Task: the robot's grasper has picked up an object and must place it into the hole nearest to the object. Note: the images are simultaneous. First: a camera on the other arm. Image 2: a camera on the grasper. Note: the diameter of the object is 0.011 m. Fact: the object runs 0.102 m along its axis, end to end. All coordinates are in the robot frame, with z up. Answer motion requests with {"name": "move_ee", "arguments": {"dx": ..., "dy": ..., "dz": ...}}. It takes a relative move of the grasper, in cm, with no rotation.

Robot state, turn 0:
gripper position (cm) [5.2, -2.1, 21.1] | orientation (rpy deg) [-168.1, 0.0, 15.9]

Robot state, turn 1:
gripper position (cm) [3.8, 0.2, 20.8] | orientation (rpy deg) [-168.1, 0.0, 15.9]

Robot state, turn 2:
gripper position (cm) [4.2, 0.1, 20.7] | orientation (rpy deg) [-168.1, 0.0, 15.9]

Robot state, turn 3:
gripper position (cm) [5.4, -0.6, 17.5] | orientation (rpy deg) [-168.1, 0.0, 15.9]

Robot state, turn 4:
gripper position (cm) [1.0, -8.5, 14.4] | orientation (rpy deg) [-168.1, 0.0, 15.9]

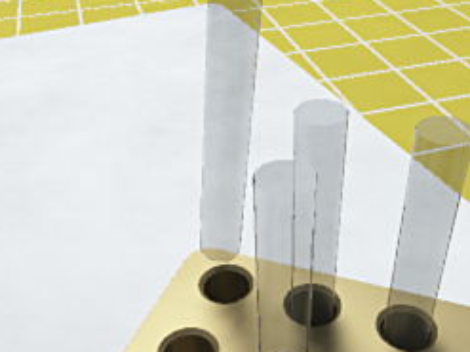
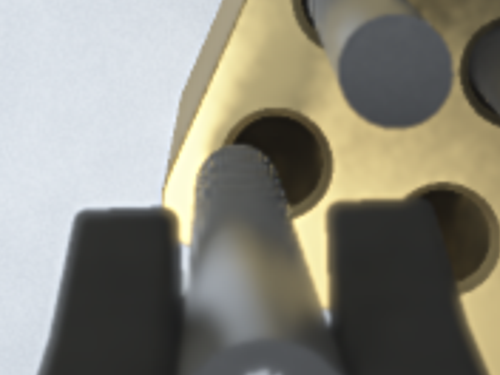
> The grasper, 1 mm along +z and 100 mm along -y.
{"name": "move_ee", "arguments": {"dx": 0.0, "dy": -10.0, "dz": 0.1}}
